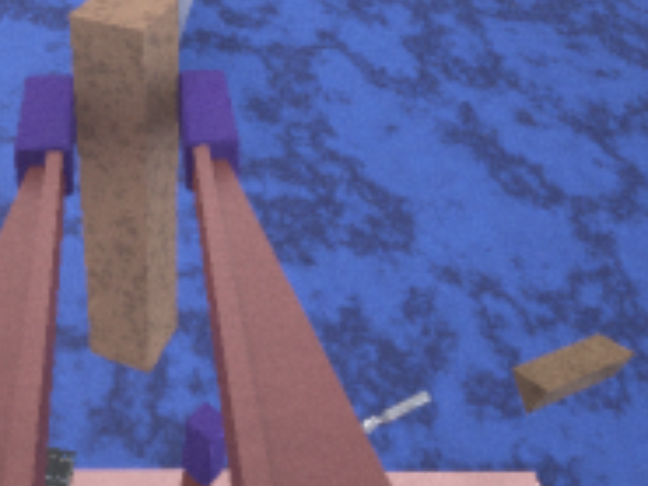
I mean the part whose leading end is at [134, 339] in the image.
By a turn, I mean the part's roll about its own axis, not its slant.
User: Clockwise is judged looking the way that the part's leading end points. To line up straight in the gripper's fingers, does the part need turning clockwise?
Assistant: no
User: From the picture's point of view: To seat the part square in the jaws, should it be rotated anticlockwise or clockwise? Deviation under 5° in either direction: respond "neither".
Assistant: anticlockwise
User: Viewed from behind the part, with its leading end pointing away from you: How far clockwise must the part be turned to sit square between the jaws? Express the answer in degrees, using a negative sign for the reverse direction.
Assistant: -27.9
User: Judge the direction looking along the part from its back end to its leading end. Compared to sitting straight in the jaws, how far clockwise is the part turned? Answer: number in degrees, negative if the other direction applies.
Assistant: +27.9
